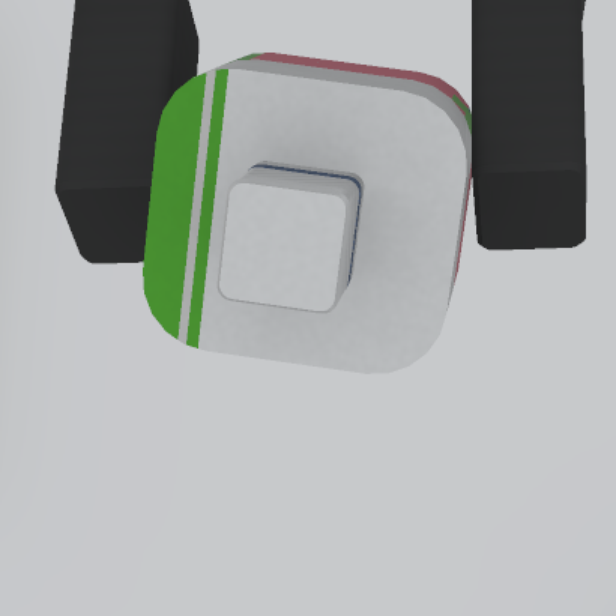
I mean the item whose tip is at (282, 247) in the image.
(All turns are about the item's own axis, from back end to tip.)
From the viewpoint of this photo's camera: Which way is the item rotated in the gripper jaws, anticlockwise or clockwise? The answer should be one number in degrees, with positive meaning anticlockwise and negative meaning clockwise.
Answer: -10
